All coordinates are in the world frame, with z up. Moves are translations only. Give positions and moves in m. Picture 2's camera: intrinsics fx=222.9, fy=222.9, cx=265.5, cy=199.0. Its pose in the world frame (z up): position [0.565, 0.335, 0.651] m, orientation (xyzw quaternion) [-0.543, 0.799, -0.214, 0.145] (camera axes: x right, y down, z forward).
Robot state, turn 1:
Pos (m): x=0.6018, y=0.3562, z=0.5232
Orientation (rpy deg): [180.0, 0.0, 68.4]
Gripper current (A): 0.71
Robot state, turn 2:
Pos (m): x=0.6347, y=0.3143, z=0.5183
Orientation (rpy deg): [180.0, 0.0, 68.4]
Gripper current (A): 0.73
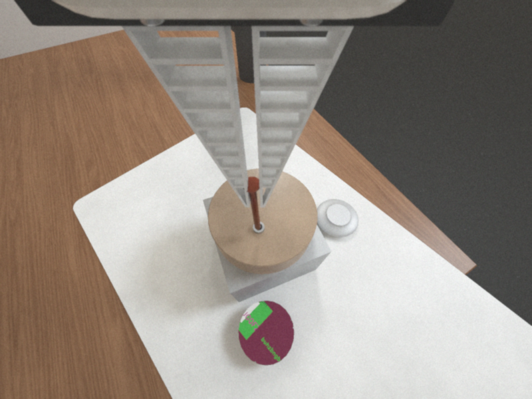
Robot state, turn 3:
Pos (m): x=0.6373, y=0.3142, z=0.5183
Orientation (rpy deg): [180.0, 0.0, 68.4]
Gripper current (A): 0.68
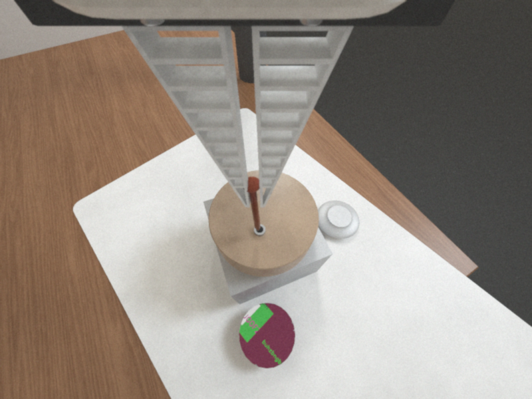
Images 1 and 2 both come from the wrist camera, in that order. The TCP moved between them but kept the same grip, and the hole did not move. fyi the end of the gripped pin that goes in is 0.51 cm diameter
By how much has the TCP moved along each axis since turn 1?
x=0.0355, y=-0.0420, z=-0.0049
